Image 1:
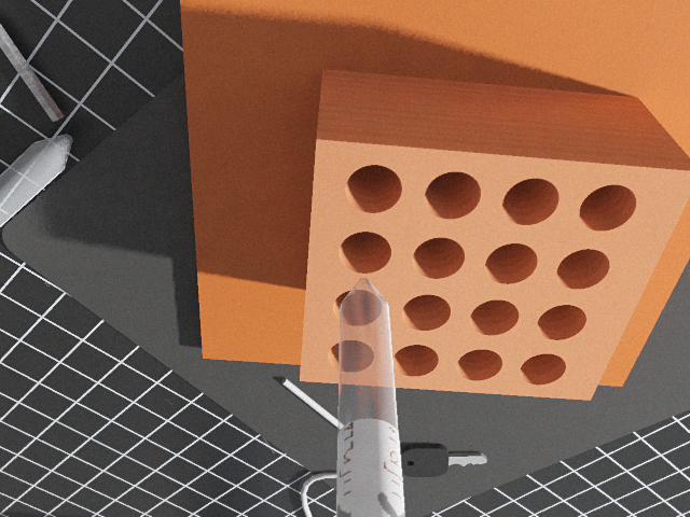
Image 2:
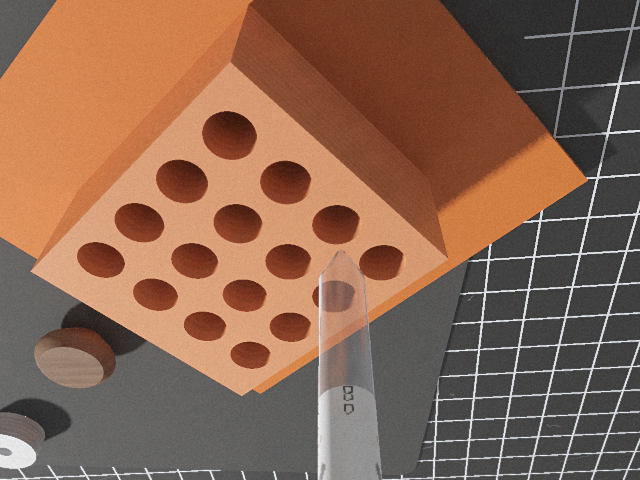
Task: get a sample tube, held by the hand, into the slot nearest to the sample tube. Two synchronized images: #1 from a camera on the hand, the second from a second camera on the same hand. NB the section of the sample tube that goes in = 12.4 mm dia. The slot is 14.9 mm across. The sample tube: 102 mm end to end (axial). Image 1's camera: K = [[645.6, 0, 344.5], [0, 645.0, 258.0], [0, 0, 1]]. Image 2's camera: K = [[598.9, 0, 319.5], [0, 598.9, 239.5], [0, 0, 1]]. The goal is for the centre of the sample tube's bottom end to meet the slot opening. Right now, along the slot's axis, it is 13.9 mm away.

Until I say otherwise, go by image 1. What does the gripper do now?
It's lined up and straight, so guide it straight in.
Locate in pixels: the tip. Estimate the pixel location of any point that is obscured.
[363, 282]
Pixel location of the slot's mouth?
[365, 253]
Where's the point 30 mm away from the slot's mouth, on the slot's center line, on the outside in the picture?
[367, 326]
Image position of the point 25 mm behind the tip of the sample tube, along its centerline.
[365, 349]
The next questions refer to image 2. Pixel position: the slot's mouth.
[336, 225]
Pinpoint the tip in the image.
[341, 254]
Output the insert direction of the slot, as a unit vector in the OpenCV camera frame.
[0.01, -0.62, 0.79]
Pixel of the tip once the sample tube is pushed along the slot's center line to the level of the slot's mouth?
[340, 225]
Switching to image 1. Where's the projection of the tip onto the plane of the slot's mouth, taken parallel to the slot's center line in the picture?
[362, 250]
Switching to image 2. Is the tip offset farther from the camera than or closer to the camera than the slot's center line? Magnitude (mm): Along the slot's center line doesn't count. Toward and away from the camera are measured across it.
0 mm
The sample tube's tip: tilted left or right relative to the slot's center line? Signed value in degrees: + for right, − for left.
0
